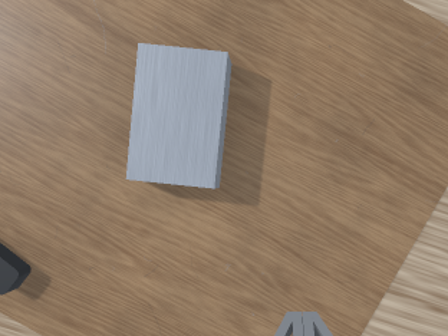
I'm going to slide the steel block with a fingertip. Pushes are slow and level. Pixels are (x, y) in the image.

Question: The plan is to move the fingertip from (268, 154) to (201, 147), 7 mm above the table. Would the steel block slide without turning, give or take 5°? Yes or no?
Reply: No
